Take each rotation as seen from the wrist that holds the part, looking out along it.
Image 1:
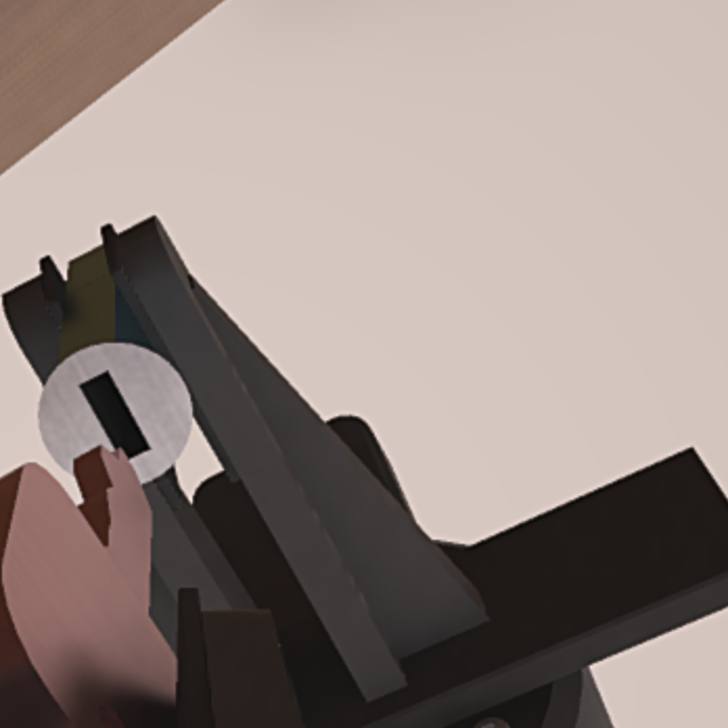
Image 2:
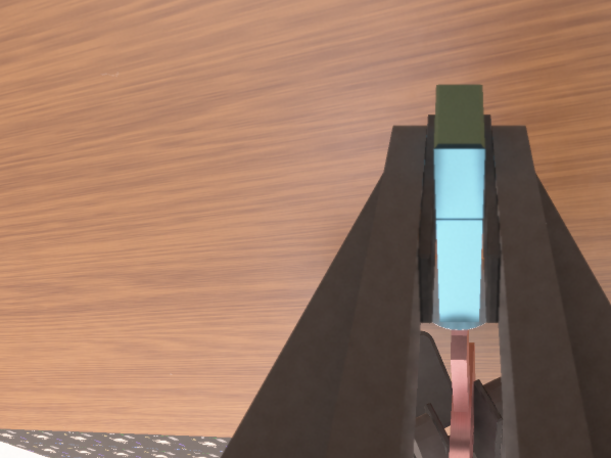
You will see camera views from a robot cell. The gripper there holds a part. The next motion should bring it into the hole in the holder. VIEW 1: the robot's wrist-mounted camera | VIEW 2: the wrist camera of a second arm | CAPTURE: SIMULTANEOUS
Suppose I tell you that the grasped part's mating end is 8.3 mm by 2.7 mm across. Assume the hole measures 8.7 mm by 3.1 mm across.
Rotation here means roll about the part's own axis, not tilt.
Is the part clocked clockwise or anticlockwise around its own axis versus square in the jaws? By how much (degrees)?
Anticlockwise, 31 deg
